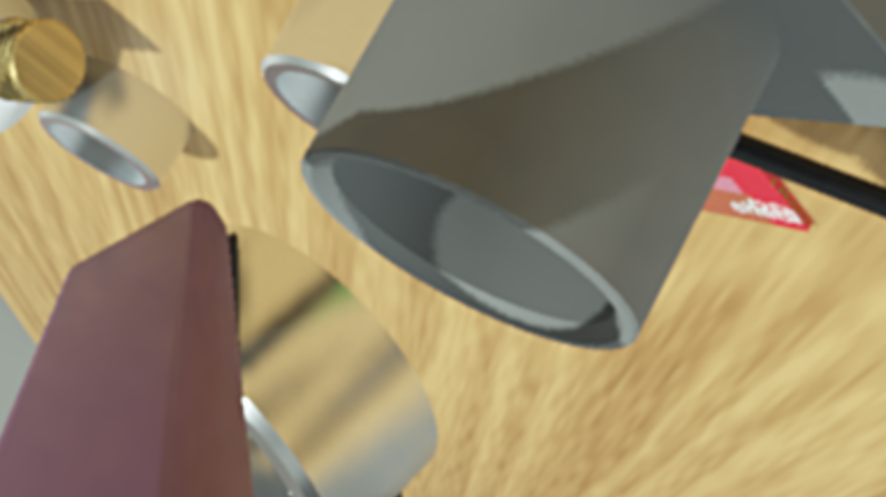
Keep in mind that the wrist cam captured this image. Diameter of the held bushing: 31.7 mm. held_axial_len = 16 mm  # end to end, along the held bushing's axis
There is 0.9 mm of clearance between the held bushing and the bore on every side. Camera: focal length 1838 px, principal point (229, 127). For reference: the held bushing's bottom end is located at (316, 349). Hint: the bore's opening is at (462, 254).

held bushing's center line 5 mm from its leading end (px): (282, 381)
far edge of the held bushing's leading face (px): (283, 396)
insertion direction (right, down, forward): [0.49, -0.83, 0.27]
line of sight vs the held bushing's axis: 67°
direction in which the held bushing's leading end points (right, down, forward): [0.69, -0.59, 0.43]
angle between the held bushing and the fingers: 53°
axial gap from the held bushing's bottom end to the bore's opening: 18 mm
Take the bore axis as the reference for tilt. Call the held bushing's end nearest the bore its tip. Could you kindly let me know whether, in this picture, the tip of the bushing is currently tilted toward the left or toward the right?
The tip is tilted toward the right.
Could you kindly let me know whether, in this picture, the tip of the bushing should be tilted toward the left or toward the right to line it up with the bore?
The tip should be tilted toward the left.
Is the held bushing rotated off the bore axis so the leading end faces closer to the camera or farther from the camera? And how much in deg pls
farther, 13°
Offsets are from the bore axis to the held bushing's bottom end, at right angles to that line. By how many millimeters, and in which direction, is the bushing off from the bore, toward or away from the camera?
6 mm toward the camera
